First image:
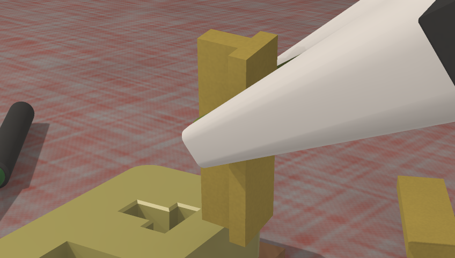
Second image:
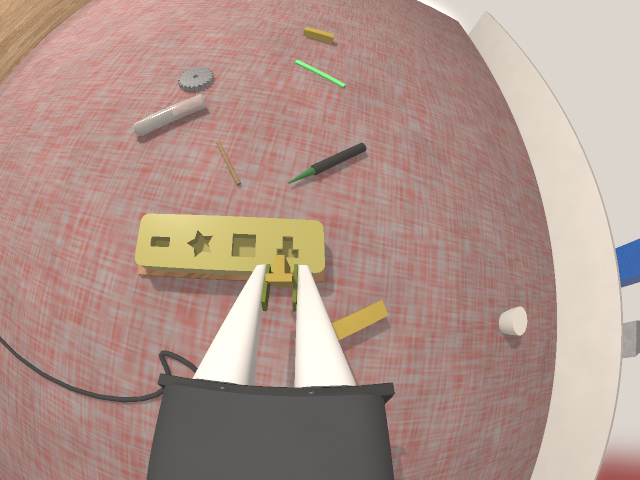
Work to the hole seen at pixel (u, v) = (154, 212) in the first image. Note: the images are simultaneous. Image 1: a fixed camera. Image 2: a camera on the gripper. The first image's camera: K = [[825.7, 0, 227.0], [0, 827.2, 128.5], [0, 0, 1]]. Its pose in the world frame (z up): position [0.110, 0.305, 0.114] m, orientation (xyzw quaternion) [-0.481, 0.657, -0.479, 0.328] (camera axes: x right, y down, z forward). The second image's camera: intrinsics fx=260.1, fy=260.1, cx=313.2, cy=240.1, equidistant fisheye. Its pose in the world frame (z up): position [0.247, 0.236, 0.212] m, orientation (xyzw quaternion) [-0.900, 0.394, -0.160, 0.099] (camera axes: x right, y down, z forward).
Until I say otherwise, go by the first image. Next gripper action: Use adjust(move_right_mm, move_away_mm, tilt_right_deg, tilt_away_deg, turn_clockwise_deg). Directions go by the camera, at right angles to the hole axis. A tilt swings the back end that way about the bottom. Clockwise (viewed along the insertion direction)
adjust(-20.0, 14.1, 2, 11, -1)
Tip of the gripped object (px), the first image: [233, 221]
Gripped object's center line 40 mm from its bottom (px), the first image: [232, 76]
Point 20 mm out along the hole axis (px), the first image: [154, 141]
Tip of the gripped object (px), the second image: [286, 277]
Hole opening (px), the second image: [288, 247]
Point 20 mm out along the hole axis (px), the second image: [291, 238]
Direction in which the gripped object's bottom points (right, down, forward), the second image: [-0.02, 0.24, 0.97]
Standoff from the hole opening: 4 mm
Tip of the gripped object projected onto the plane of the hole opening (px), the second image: [285, 278]
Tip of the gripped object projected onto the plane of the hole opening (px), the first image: [232, 237]
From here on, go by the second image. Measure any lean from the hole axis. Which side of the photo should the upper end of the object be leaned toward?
The right.
